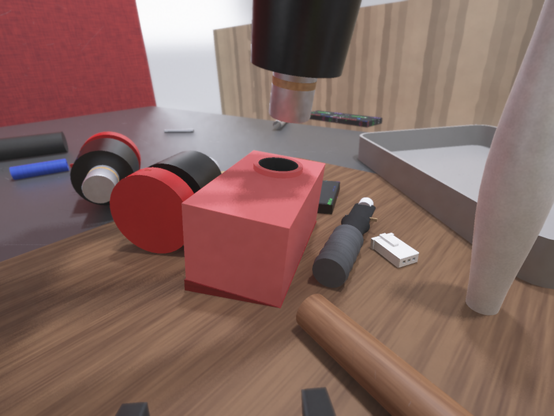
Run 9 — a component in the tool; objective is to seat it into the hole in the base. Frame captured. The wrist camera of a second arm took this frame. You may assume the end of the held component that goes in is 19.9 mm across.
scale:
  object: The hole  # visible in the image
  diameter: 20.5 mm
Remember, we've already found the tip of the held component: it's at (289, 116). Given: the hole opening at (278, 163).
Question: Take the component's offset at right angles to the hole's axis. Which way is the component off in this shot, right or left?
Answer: It's off to the right.

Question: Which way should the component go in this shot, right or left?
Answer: It should go left.

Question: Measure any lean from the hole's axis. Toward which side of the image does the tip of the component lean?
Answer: Left

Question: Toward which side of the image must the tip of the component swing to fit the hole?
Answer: Right

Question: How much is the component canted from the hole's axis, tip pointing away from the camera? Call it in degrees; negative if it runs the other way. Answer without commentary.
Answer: 6.2

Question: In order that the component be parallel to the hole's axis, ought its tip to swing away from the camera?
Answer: no

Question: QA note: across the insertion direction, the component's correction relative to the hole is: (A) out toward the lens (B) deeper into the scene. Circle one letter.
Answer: B

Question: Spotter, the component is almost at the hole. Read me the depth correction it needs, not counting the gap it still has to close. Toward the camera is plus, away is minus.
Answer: -6.3 mm
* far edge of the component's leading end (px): (289, 110)
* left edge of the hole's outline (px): (259, 162)
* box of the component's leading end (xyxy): [269, 109, 308, 123]
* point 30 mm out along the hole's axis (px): (283, 105)
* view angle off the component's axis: 72.7°
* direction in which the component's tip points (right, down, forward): [-0.12, 0.82, 0.55]
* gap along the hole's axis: 26.6 mm
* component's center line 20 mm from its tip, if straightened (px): (293, 70)
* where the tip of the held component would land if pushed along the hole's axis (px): (283, 168)
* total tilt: 6.6°
